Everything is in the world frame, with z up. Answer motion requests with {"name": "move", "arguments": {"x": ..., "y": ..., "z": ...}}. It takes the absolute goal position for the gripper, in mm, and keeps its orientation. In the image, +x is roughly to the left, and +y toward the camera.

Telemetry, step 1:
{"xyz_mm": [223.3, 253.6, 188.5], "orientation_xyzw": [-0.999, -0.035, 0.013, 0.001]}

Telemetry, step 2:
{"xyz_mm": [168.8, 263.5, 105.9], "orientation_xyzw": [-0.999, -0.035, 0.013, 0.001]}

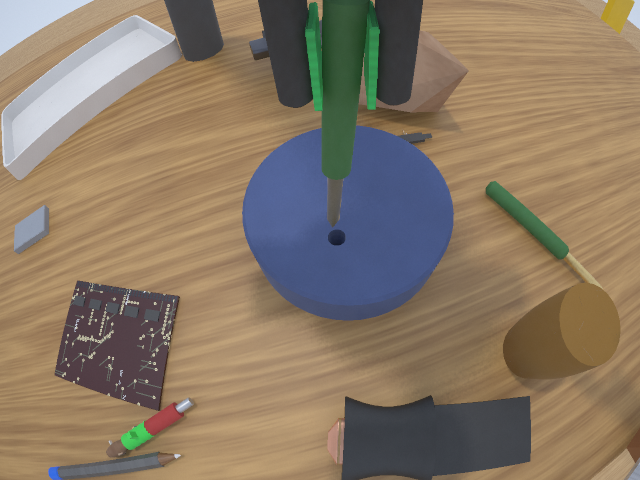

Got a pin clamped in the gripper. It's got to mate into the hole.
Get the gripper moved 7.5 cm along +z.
{"name": "move", "arguments": {"x": 168.8, "y": 263.5, "z": 180.9}}
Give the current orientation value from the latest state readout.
[-0.999, -0.035, 0.013, 0.001]
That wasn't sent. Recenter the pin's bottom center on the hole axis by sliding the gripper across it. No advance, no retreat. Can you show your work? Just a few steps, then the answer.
Now at [168.8, 263.5, 105.9]
Move by [-2.0, 3.3, 0.0]
x: 168.8 - 2.0 = 166.8
y: 263.5 + 3.3 = 266.8
z: 105.9 + 0.0 = 105.9
Answer: {"name": "move", "arguments": {"x": 166.8, "y": 266.8, "z": 105.9}}
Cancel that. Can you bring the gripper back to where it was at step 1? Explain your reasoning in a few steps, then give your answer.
Now at [168.8, 263.5, 105.9]
Move by [54.5, -9.9, 82.6]
x: 168.8 + 54.5 = 223.3
y: 263.5 - 9.9 = 253.6
z: 105.9 + 82.6 = 188.5
Answer: {"name": "move", "arguments": {"x": 223.3, "y": 253.6, "z": 188.5}}
